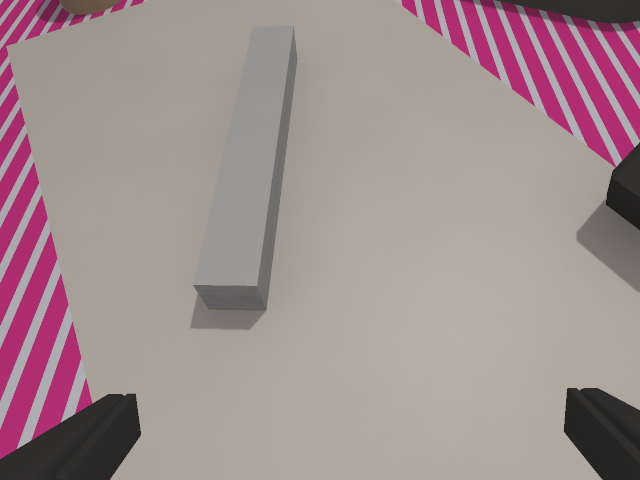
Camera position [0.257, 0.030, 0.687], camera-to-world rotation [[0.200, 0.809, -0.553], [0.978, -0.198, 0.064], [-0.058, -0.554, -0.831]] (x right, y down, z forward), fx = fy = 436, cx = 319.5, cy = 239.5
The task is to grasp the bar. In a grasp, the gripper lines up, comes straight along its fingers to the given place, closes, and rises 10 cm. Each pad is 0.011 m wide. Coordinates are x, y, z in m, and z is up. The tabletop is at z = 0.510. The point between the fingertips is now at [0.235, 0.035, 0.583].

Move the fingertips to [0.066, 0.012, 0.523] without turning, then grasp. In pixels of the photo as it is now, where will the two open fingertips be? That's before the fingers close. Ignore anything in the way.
[150, 135] and [322, 128]

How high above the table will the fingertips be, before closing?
0.013 m

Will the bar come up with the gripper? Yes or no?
Yes
